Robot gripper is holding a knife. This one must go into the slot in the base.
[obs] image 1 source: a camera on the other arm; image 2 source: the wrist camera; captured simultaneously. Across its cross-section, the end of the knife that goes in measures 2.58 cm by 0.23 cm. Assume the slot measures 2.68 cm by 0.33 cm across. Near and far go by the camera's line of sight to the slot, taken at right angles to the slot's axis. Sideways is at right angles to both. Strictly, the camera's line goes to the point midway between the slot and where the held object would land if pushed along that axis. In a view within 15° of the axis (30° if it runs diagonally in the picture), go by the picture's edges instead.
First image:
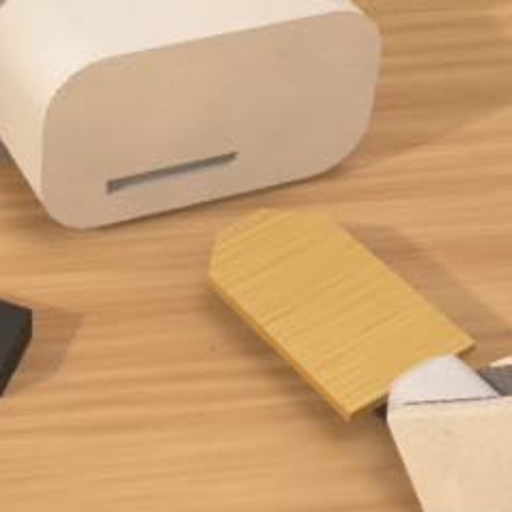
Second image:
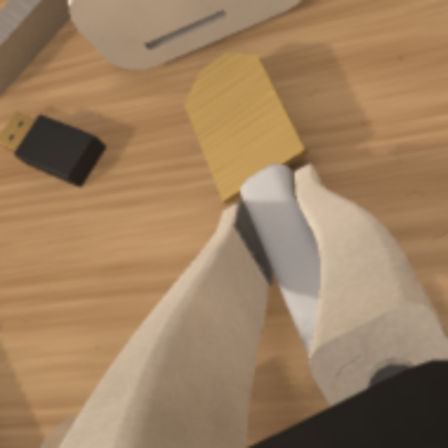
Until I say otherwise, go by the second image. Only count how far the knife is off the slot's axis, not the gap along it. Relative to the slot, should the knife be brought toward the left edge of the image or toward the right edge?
It should be brought toward the left edge.
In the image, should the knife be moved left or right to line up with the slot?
Left
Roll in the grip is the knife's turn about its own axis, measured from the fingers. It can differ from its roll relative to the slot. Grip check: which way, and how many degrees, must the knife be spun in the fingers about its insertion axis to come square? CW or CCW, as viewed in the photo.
CW 6°
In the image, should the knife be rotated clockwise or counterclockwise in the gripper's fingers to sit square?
clockwise
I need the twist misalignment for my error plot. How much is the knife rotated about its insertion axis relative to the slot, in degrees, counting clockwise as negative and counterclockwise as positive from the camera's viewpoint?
6°
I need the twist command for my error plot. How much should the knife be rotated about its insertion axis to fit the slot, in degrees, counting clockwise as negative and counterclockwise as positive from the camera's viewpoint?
-6°
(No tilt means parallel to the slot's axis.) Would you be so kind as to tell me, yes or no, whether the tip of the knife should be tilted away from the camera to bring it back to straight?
No
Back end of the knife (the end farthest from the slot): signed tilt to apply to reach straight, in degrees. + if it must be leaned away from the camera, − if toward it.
2°
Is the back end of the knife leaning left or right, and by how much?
Right, 10°
